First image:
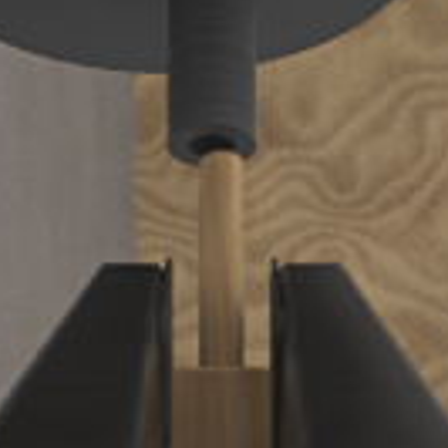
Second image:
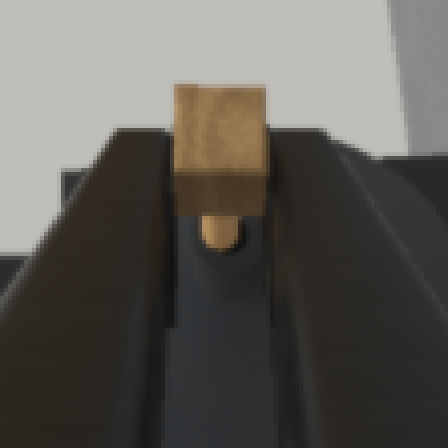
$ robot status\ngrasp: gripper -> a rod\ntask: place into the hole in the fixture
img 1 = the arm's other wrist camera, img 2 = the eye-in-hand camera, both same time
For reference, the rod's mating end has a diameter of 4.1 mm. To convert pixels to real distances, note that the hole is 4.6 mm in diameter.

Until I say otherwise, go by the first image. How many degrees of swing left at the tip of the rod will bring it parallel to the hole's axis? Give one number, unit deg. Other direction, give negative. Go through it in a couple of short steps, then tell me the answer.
Tip at [221, 157]
20 mm back along its center line: [221, 353]
If it were straight, that would be at [221, 350]
The difference has a component of 0.4 px right
At about 10.89 px/mm, that's 0.4 / 10.89 = 0.0 mm
Its tail end leans asin(0.0 / 20) = 0° that way
=> 0
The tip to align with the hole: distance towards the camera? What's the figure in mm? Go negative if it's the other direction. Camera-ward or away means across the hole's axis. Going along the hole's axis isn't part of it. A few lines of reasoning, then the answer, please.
The first image: tip at [221, 157], hole at [211, 146]
The second image: tip at [220, 232], hole at [228, 234]
Let g be the gap along the axis, d the offset away from the first image's camera, and s the offset to the right in the first image
s ≈ 0.9 mm
In the first image it looks 1.1 mm out along the axis: 0.88 g + 0.48 d = 1.1
In the second image it looks 0.2 mm out along the axis: 0.22 g + 0.98 d - 0.02 s = 0.2
Solving: g = 1.3 mm, d = -0.1 mm
=> -0.1
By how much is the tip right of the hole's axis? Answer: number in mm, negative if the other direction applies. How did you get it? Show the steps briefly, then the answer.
Tip at [221, 157], hole at [211, 146]
Gap along the axis ≈ 1.3 mm
Pushed straight in, it lands at [221, 146]
Its miss has a component of 9.6 px right
Scale that way ≈ 10.41 px/mm
Offset = 9.6 / 10.41 = 0.9 mm
=> 0.9
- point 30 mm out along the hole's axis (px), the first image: [210, 440]
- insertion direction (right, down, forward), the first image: [0.00, -0.92, 0.40]
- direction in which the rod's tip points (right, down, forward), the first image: [0.00, -0.93, 0.37]
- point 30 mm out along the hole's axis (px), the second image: [230, 169]
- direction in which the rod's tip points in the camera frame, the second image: [0.01, 0.39, 0.92]
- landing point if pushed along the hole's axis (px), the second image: [220, 235]
